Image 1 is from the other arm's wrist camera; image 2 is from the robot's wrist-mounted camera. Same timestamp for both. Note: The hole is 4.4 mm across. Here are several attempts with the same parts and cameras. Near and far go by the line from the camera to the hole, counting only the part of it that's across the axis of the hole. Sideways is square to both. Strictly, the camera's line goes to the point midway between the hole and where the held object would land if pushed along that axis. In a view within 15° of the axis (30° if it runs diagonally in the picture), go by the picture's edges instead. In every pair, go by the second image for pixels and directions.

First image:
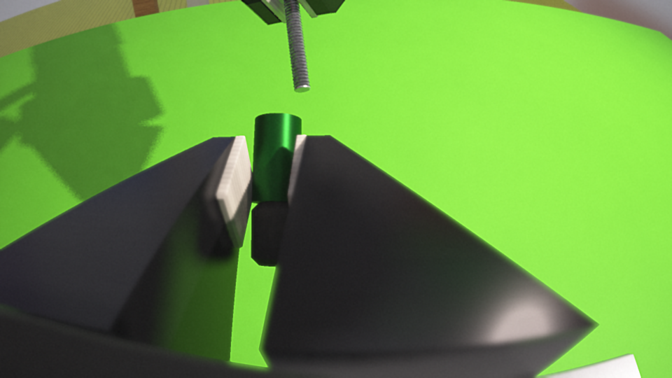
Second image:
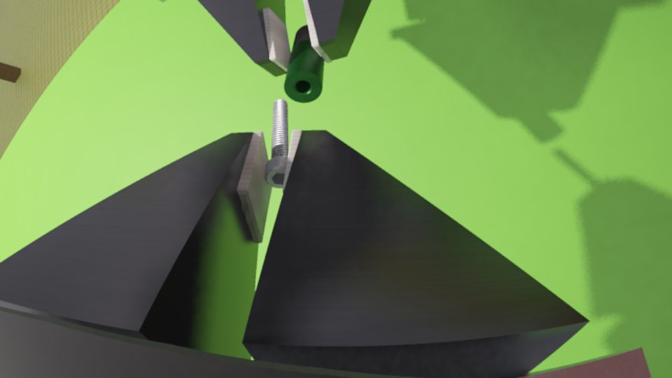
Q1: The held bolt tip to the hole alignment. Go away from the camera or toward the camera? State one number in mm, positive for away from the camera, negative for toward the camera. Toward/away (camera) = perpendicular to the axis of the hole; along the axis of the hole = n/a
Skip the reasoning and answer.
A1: -1.9
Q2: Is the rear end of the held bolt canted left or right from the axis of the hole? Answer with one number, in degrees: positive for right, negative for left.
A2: +6

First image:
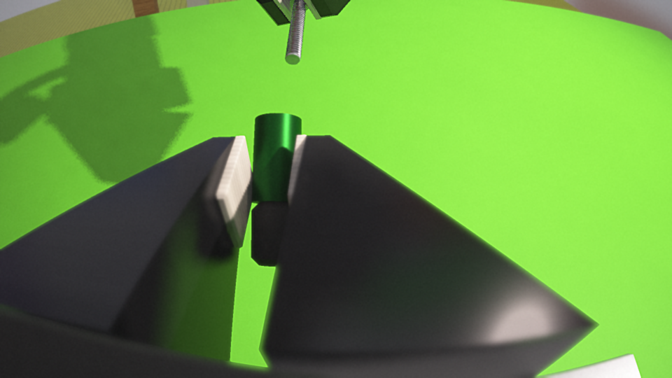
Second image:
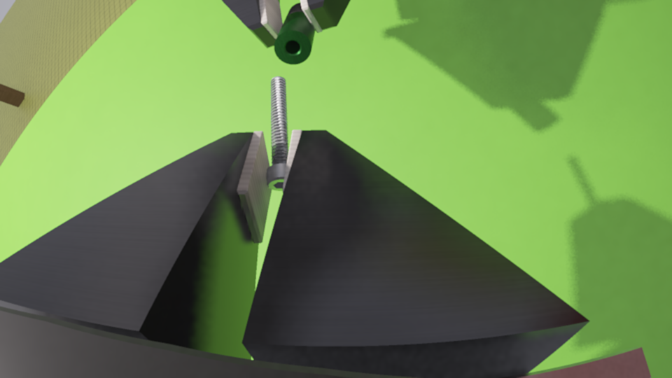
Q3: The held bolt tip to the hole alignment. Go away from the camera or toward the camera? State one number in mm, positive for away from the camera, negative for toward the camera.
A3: -2.9
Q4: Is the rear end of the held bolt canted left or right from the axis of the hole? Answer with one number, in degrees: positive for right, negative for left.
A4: +13

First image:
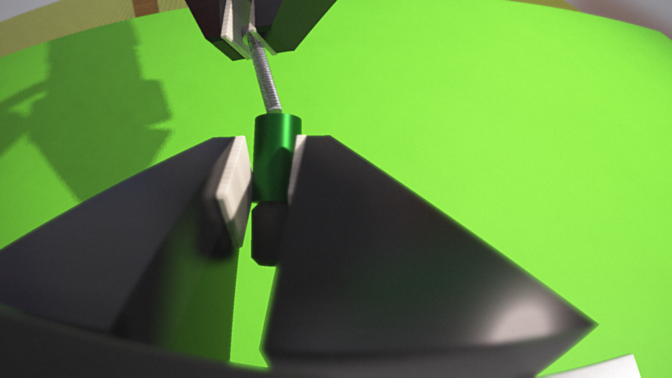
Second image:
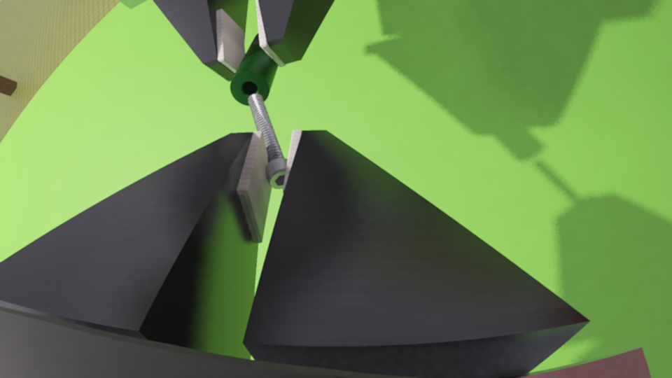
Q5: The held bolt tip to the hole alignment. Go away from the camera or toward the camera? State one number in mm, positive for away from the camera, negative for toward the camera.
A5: -0.7
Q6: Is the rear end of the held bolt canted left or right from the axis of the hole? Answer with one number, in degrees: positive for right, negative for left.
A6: +22

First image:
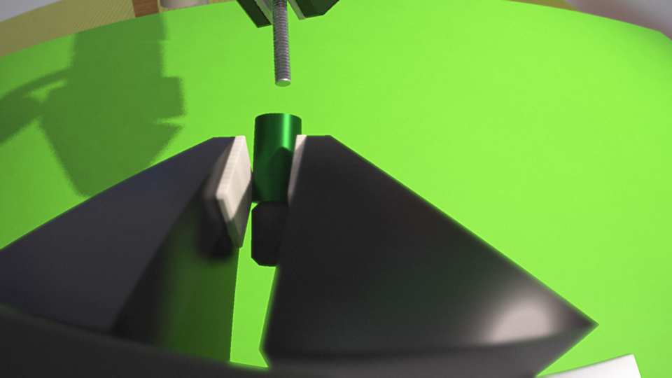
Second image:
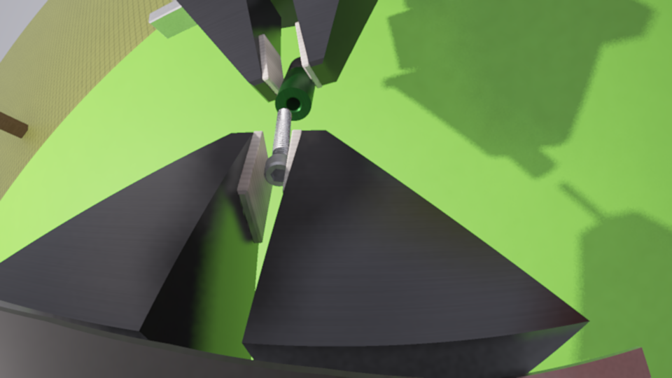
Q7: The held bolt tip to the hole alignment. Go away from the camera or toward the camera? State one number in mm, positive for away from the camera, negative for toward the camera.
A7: +0.4
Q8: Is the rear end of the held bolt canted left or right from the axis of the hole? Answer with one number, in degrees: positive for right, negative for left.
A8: +5

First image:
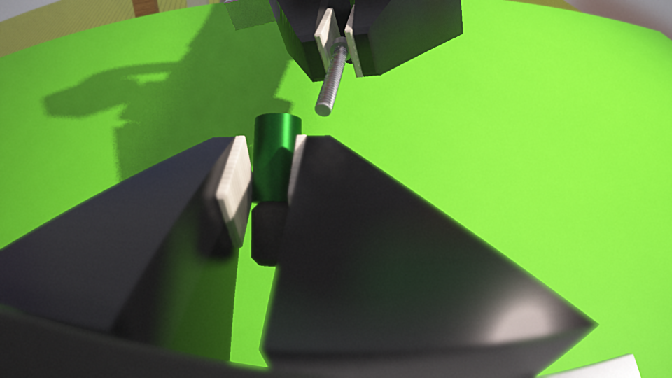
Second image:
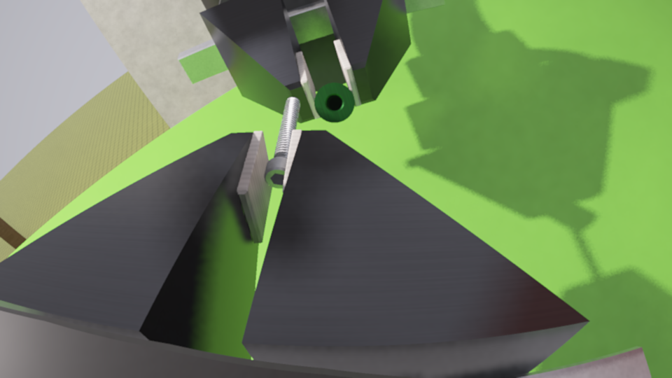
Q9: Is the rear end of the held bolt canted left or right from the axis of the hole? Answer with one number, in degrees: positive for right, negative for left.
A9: 0
